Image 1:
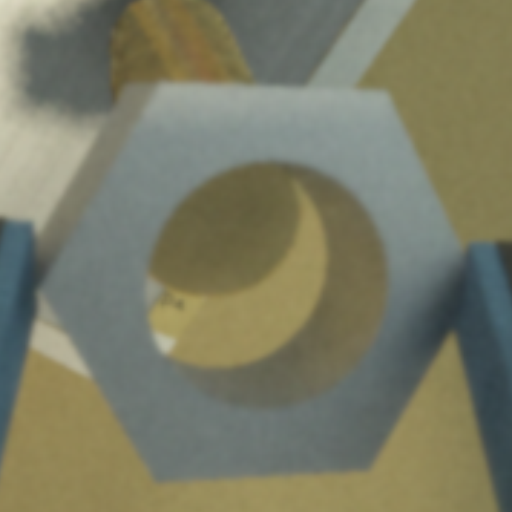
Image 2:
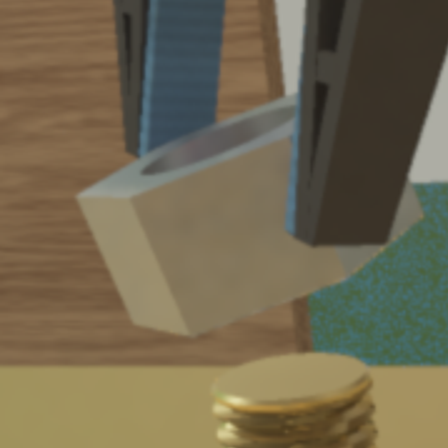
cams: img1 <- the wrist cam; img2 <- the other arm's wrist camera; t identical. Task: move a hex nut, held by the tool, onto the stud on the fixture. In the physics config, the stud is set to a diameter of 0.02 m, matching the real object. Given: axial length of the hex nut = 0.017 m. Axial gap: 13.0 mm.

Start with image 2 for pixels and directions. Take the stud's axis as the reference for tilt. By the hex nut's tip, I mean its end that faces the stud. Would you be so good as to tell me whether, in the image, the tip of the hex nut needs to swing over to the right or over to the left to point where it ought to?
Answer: It needs to swing 16° over to the left.
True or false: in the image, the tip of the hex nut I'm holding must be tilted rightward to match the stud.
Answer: False
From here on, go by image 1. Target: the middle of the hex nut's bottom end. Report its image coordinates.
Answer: (222, 260)
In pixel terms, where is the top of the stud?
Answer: (212, 215)
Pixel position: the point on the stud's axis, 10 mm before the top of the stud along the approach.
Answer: (221, 249)
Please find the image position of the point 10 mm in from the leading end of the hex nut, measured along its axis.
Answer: (249, 275)
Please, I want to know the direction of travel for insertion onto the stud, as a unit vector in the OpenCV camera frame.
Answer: [-0.14, -0.41, 0.90]
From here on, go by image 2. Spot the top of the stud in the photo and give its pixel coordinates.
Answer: (290, 375)
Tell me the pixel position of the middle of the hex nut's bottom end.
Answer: (279, 271)
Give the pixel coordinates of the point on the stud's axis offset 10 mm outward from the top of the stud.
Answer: (281, 295)
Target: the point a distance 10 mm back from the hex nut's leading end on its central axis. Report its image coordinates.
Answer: (246, 194)
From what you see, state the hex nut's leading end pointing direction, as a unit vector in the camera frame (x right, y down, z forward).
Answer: [0.35, 0.90, 0.27]
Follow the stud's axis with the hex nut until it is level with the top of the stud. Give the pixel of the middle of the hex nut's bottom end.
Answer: (290, 376)
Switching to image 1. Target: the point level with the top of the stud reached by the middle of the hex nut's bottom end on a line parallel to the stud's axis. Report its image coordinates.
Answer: (211, 214)
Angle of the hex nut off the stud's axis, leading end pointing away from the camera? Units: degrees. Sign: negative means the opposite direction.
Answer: 12
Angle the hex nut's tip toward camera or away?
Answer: toward
